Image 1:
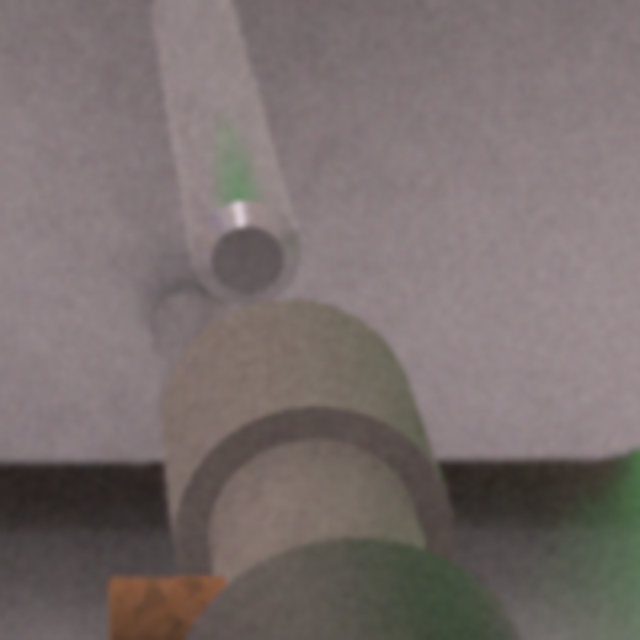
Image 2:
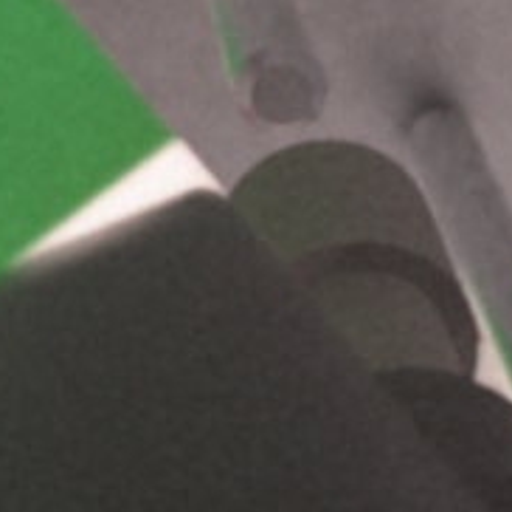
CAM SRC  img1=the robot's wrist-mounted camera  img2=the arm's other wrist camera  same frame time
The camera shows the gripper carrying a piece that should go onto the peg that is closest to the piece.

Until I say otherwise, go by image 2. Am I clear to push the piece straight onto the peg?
Yes. It's lined up and straight, so push it straight on.
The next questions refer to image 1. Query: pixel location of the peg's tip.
(247, 260)
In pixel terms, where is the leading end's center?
(286, 415)
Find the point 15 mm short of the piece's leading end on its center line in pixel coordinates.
(315, 545)
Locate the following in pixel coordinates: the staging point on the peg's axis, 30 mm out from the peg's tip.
(293, 467)
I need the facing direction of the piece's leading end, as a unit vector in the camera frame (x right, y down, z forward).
[0.00, -0.27, 0.96]
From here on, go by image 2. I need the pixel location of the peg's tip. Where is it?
(282, 95)
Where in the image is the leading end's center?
(323, 240)
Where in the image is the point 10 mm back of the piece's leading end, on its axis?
(347, 319)
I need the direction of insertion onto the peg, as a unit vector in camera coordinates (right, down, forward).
[0.00, -0.27, 0.96]
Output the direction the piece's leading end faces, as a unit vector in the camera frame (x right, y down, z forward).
[0.00, -0.27, 0.96]
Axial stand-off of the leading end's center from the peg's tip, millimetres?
23.6 mm
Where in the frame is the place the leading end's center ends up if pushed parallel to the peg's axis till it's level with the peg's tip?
(279, 93)
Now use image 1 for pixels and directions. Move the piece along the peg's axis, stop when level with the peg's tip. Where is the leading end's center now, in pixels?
(251, 259)
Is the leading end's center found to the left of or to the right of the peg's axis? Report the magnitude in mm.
0.2 mm right
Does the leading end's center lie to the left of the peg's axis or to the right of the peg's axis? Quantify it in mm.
0.2 mm right
